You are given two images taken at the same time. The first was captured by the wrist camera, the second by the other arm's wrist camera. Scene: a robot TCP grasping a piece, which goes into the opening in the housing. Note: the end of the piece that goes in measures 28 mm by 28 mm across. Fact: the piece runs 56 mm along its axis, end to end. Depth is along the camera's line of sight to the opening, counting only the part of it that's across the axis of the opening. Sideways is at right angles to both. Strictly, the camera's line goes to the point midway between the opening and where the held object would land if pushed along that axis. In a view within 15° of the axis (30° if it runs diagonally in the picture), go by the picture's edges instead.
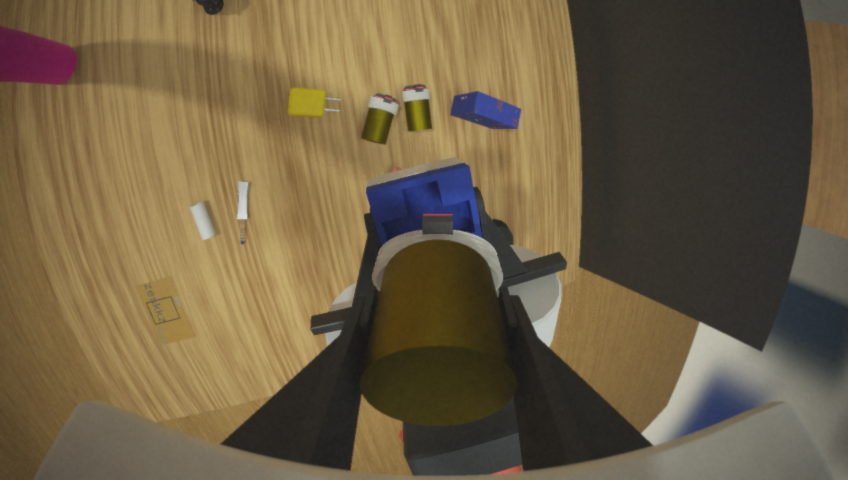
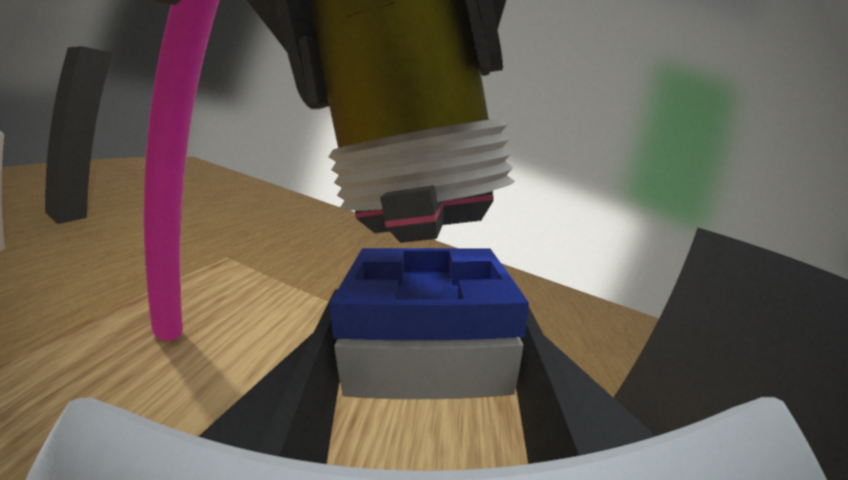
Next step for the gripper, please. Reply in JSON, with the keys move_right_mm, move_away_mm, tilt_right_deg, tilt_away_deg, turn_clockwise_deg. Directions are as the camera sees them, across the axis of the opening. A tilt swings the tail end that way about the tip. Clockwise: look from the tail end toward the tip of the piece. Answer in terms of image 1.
{"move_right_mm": 0.4, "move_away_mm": -3.1, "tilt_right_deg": 11, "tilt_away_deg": -2, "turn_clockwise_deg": -12}
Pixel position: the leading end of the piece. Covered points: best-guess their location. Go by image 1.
x=437, y=248
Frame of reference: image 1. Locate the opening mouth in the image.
x=429, y=227
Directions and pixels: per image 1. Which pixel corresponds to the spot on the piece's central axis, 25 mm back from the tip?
x=437, y=295
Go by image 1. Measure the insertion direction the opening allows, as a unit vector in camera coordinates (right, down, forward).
[-0.13, -0.38, 0.92]
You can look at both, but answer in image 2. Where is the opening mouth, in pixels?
x=427, y=270
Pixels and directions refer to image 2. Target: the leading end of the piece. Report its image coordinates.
x=429, y=222
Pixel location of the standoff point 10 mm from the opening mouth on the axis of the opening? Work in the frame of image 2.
x=428, y=227
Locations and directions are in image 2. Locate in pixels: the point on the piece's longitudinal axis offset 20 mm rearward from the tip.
x=411, y=127
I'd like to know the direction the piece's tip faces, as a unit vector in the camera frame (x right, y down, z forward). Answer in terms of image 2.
[0.18, 0.93, 0.32]
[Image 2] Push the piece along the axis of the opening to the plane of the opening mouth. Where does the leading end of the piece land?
x=428, y=274
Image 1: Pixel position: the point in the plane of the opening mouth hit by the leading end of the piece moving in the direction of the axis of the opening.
x=431, y=235
